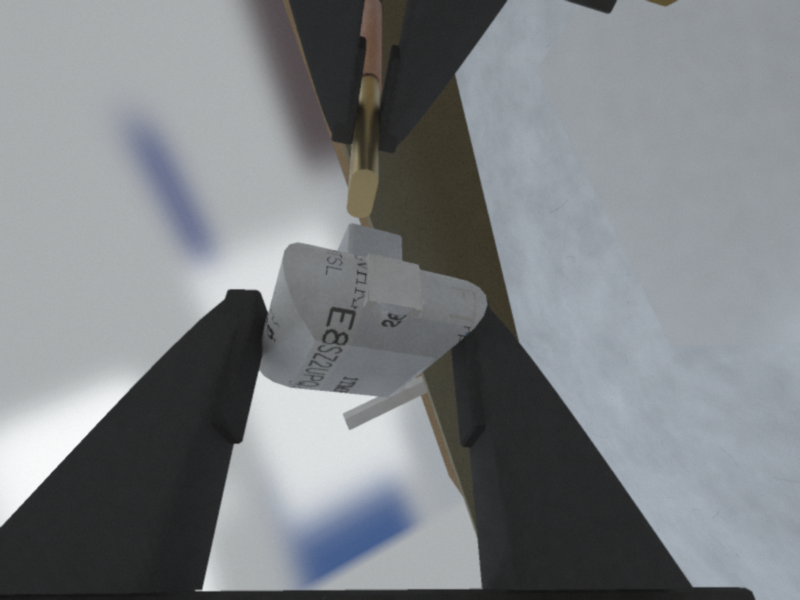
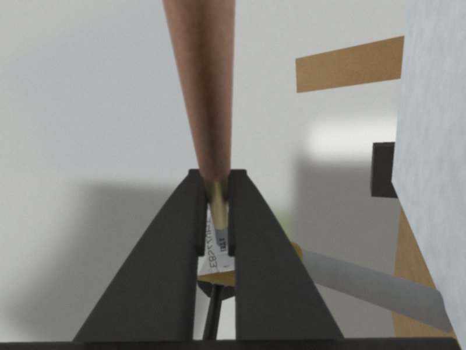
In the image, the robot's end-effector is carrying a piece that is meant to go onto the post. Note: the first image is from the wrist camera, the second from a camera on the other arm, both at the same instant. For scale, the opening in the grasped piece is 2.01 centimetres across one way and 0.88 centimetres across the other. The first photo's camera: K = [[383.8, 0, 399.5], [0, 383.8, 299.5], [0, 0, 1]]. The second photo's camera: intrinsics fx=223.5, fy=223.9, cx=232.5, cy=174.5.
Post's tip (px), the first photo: (361, 195)
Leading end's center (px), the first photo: (360, 258)
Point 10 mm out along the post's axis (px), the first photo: (360, 217)
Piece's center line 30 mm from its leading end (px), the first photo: (357, 365)
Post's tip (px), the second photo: (220, 211)
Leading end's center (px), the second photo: (221, 231)
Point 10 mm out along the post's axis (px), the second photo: (220, 217)
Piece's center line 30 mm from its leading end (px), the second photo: (223, 239)
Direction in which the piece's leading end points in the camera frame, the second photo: [0.00, -0.44, -0.90]
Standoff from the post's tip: 29 mm
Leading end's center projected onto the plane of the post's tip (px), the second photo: (220, 217)
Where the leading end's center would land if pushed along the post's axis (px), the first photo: (363, 187)
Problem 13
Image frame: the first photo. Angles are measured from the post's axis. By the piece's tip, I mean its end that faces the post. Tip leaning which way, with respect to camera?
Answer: Toward the camera.
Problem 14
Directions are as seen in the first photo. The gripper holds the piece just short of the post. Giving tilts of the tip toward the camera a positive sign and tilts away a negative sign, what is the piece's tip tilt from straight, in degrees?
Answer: +3°
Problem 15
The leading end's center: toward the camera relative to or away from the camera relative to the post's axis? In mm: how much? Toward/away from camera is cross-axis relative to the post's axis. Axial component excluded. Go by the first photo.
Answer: Toward, 3 mm
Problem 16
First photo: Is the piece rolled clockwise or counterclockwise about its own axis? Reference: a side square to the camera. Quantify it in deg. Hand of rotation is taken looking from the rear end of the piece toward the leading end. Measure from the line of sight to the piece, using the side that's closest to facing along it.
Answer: Clockwise, 17°
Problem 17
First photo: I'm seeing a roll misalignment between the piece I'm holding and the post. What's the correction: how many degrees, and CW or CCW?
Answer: 9° CCW
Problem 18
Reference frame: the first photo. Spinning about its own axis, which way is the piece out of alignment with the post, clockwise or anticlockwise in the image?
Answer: It's out clockwise.
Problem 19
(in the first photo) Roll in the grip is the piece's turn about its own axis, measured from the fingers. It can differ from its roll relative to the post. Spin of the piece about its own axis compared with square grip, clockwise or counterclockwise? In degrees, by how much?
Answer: Clockwise, 19°
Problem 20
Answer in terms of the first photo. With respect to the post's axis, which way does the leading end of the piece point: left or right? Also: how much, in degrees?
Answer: Left, 1°
